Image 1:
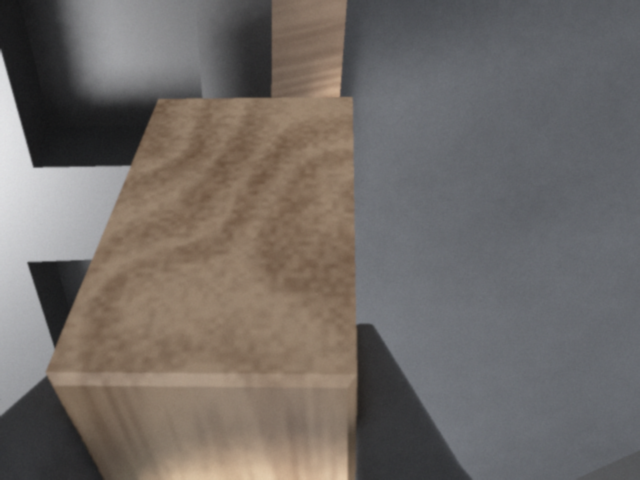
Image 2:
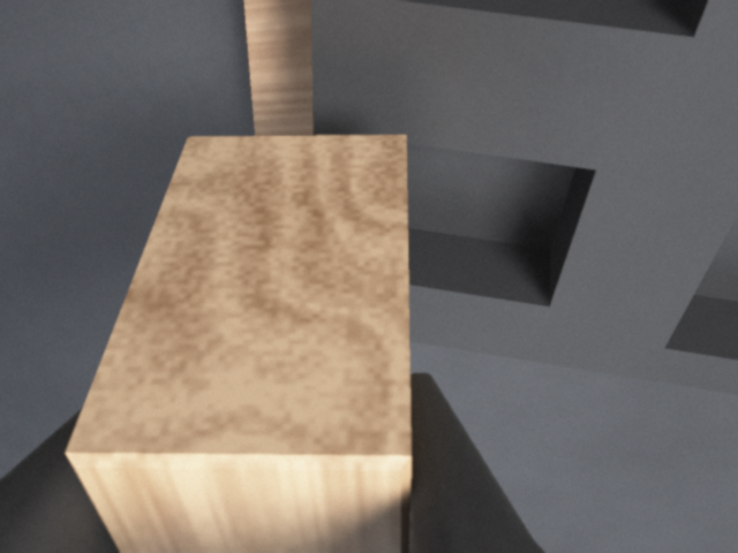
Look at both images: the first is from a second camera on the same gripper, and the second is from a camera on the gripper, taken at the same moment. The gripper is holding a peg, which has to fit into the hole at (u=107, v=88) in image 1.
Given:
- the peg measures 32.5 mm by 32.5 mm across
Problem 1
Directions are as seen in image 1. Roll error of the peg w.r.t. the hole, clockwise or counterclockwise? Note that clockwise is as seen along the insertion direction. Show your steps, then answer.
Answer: Across its tip, its midline runs from [182, 173] to [346, 172]
Matched to the hole, that would run from [181, 168] to [346, 177]
So it's rolled about 5° counterclockwise
Final answer: counterclockwise
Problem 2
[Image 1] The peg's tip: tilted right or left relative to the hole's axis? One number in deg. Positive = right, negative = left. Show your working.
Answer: Tip at [264, 173]
50 mm back along its center line: [227, 408]
If it were straight, that would be at [282, 393]
The difference has a component of 49.3 px left
At about 7.85 px/mm, that's 49.3 / 7.85 = 6.3 mm
Its rear end leans asin(6.3 / 50) = 7° that way, so its tip points right
Final answer: 7
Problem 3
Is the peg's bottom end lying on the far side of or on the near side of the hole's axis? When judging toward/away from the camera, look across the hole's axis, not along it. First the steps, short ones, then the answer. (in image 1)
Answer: Image 1: tip at [264, 173], hole at [107, 88]
Image 2: tip at [306, 218], hole at [476, 230]
Let g be the gap along the axis, d the offset away from image 1's camera, and s the offset to the right in image 1
s ≈ 29.8 mm
In image 1 it looks 4.8 mm out along the axis: 0.47 g + 0.86 d - 0.22 s = 4.8
In image 2 it looks 0.6 mm out along the axis: 0.67 g - 0.72 d - 0.18 s = 0.6
Solving: g = 14.5 mm, d = 5.3 mm
Final answer: far side
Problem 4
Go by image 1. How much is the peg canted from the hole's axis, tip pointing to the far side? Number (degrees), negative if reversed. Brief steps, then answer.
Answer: If it were straight, the peg would be seen about 33° from end-on
It's seen about 37° from end-on
Its rear end leans 37 - 33 = 4° to the far side, so its tip points to the near side
Final answer: -4
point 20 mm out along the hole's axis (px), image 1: [90, 143]
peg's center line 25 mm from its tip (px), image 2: [290, 329]
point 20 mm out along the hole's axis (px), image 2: [467, 311]
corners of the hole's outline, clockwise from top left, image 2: [389, 140], [596, 169], [549, 306], [378, 280]
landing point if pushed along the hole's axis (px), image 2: [325, 164]
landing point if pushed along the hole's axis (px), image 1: [260, 133]
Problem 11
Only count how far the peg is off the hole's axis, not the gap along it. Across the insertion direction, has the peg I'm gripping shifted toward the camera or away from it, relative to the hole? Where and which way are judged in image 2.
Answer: It has shifted toward the camera.
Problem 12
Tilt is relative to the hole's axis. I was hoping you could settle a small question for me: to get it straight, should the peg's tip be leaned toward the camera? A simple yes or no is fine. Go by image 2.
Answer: Yes
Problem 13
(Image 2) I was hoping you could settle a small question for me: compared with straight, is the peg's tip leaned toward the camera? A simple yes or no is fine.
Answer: No
